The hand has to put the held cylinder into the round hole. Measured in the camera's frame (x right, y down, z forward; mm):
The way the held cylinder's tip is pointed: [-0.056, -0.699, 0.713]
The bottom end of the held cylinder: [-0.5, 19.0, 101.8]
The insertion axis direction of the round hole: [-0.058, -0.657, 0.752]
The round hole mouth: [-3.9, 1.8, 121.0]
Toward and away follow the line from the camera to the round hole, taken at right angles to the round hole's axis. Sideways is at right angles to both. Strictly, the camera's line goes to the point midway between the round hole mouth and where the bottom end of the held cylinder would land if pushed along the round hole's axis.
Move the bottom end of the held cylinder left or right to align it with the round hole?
left
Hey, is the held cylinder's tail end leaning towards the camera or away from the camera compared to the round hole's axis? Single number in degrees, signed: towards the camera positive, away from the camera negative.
-3.3
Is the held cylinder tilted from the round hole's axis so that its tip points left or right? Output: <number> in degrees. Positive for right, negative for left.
+0.2
